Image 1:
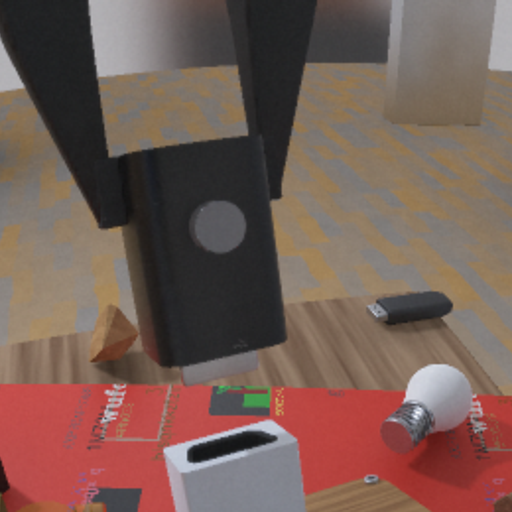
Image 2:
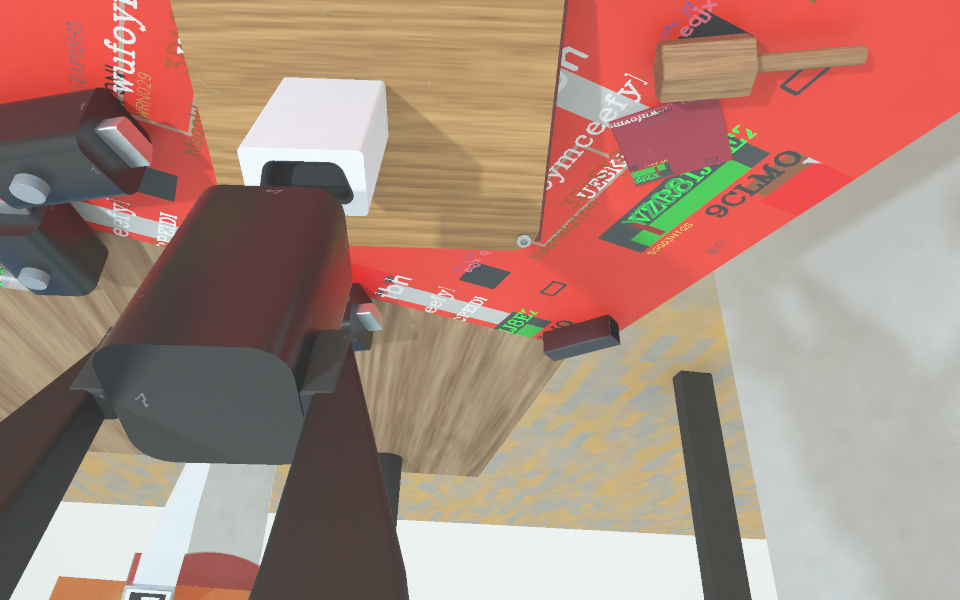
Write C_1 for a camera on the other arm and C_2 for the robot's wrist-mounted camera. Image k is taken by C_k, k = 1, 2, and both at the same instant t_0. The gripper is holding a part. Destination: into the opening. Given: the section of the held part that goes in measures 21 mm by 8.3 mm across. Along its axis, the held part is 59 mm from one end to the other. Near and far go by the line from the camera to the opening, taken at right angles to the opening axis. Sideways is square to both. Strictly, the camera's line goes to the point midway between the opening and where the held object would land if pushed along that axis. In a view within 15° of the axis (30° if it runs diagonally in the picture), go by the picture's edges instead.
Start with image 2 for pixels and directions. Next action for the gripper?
It's lined up and straight, so slide it straight in.
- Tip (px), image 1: (217, 374)
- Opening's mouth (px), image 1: (228, 444)
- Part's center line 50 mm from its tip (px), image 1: (188, 182)
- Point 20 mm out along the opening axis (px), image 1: (217, 374)
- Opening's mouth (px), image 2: (305, 182)
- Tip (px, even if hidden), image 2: (287, 224)
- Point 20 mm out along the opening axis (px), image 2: (287, 223)
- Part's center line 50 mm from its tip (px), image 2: (223, 372)
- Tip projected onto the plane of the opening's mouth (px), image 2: (305, 183)
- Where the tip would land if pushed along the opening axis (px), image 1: (229, 445)
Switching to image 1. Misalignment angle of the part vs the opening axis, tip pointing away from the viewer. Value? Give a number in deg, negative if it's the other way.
0
